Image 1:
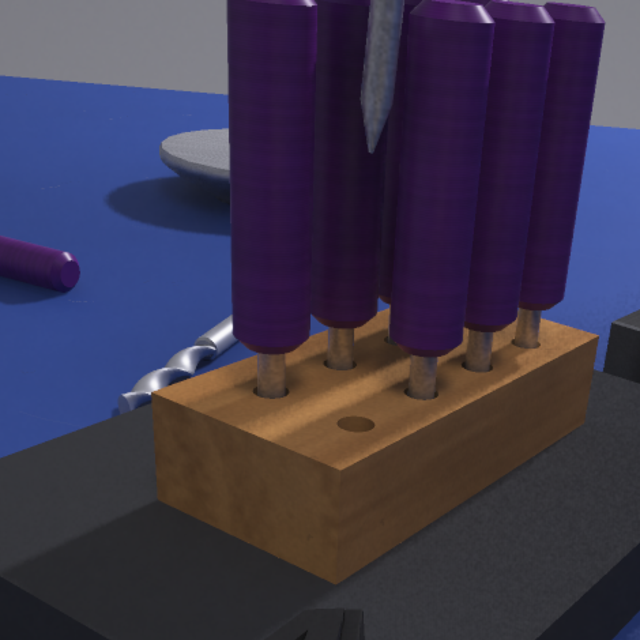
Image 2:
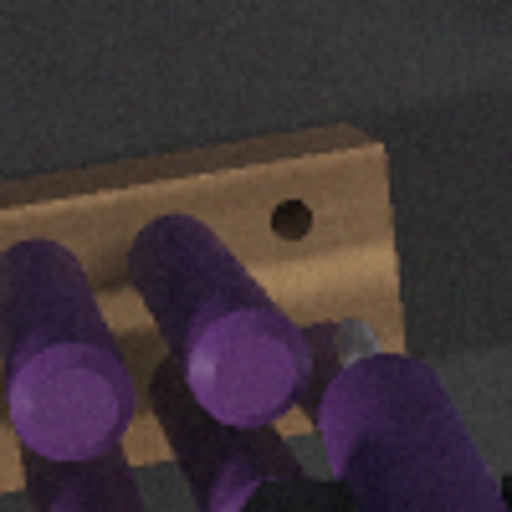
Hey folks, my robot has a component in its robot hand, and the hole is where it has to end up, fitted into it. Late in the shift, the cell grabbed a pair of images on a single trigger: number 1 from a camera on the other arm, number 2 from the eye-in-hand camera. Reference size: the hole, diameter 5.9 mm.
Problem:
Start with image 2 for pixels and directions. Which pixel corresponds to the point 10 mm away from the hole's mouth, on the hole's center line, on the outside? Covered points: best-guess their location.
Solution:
(309,236)
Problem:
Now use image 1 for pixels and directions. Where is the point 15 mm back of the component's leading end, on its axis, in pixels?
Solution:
(383,36)
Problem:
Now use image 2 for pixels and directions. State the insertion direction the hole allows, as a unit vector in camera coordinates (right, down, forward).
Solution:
[-0.18, -0.28, 0.94]
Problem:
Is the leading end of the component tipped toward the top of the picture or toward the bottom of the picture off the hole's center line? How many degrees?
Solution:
up, 3°
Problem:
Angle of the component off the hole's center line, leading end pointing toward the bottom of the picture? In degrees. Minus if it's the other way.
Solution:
-3
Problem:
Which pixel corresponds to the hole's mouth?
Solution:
(291,220)
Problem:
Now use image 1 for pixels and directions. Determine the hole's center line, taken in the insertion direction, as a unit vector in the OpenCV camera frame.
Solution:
[-0.10, 0.86, 0.50]
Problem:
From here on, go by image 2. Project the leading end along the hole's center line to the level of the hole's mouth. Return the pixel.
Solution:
(268,242)
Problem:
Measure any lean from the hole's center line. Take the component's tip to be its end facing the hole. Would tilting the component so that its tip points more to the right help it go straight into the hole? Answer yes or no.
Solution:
no
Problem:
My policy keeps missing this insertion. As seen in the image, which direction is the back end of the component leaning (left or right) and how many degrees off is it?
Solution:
Left, 8 degrees
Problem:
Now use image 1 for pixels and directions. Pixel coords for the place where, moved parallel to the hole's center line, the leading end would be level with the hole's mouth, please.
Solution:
(358,412)
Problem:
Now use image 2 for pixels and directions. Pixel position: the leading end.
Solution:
(346,319)
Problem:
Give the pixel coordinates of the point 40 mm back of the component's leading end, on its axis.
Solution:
(404,464)
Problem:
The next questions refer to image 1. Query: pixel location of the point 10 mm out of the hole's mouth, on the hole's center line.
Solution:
(358,364)
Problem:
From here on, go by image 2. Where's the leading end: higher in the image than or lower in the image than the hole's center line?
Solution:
lower
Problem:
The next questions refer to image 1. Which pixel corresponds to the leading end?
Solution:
(370,152)
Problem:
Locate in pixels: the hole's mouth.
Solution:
(356,424)
